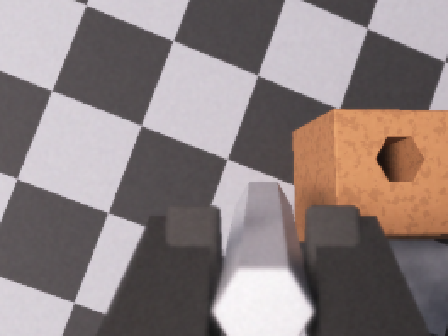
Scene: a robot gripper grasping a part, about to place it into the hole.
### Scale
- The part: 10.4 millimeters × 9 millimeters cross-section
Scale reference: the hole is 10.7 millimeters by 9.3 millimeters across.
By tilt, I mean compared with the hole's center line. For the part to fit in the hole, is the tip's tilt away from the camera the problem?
Yes
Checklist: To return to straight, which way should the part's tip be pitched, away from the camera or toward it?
The tip should be pitched 16° toward the camera.
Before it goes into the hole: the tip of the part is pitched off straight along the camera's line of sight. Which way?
Away from the lens
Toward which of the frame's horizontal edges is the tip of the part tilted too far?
Toward the top edge
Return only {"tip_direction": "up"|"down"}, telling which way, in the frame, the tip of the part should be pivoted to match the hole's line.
{"tip_direction": "down"}
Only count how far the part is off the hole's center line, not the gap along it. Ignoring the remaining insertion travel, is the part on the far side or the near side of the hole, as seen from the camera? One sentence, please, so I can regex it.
It is on the near side.
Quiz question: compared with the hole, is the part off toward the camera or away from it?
Toward it
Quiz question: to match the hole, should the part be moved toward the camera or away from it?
Away from it
